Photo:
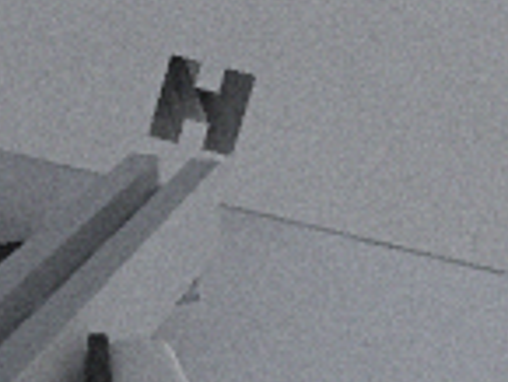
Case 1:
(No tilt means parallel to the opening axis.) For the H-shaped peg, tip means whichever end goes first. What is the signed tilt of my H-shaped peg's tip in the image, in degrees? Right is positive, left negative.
16°
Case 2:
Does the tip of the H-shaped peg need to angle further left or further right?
Further left
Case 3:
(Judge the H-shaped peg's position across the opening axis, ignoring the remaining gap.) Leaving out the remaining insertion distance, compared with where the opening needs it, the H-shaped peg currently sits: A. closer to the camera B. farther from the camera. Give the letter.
B
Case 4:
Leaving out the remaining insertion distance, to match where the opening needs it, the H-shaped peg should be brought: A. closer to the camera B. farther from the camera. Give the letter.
A
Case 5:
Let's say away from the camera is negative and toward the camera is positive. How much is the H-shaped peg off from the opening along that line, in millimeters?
-2.0 mm
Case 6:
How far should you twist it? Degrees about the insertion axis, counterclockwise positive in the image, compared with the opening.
-14
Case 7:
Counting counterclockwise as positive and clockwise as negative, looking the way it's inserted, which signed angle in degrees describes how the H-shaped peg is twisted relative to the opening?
14°
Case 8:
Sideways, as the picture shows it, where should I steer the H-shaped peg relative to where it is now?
Further right
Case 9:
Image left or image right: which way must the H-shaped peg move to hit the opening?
Image right
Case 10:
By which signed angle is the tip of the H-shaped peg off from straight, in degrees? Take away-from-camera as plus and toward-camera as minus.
+11°
